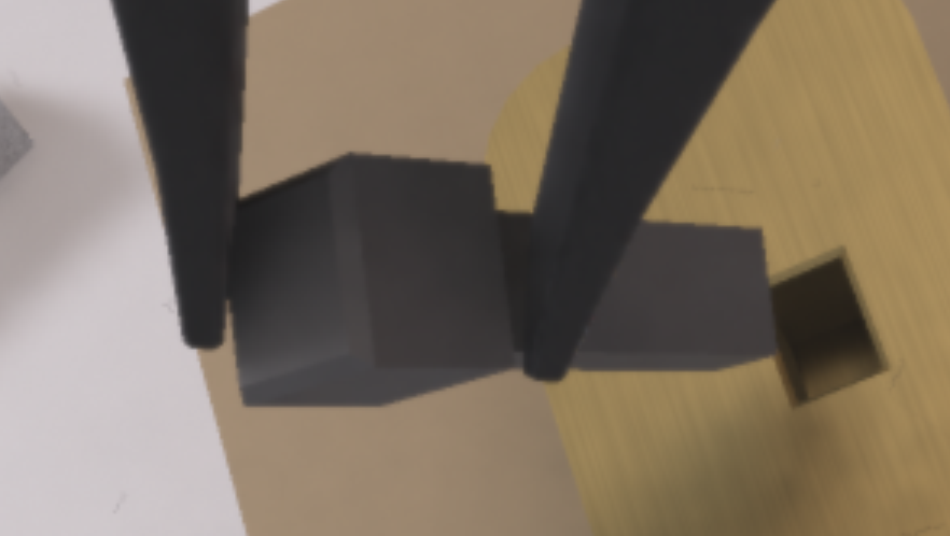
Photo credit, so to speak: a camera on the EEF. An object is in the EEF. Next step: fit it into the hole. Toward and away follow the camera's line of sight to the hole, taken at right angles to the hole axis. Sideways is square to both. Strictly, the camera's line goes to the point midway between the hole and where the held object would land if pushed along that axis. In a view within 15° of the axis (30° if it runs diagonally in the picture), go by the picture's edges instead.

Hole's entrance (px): [818, 326]
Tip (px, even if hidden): [743, 301]
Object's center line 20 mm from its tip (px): [541, 293]
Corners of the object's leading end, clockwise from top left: [712, 254], [762, 239], [775, 348], [725, 361]
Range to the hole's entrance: 18.2 cm
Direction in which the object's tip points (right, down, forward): [0.77, -0.09, 0.63]
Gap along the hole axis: 14.0 mm
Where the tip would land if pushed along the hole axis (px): [785, 369]
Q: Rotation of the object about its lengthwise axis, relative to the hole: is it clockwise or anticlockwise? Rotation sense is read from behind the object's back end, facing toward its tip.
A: Clockwise
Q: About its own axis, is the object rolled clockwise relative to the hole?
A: Yes
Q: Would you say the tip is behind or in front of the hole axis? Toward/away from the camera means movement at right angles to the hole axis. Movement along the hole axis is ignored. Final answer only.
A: In front
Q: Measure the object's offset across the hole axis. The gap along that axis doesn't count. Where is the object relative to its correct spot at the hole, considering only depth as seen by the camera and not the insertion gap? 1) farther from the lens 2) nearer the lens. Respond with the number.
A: 2
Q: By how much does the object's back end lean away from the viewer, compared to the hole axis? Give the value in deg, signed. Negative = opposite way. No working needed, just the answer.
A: -0.5
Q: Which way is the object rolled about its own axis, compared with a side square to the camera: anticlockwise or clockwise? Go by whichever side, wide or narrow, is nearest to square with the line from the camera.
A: Anticlockwise
